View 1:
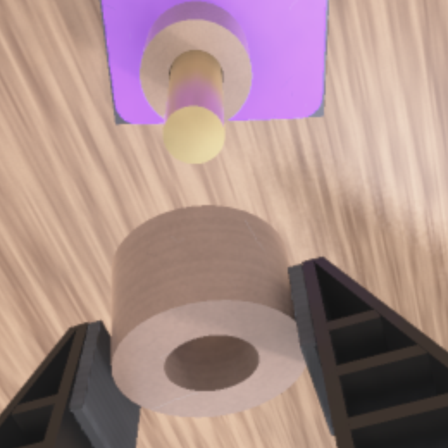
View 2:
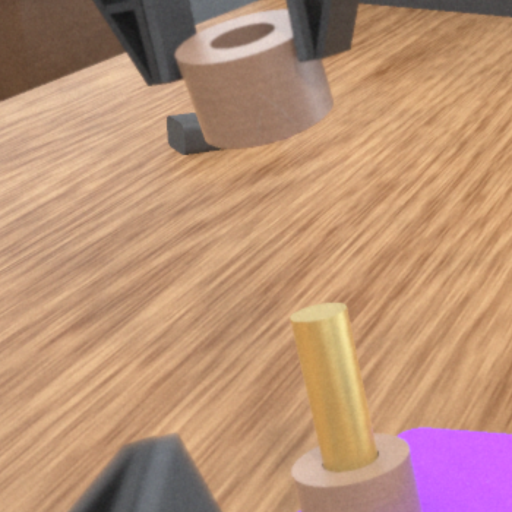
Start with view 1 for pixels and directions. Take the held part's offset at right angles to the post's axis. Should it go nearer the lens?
Yes

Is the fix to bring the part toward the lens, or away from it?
Toward the lens, 4 mm.

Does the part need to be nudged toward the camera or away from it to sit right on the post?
Toward it

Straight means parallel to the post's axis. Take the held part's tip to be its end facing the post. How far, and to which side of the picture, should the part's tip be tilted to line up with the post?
6° to the right

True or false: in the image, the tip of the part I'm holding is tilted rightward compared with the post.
False

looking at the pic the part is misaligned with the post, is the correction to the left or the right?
to the left

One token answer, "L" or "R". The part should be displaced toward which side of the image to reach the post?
L

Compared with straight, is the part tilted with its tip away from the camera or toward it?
It's tilted with its tip toward the camera.
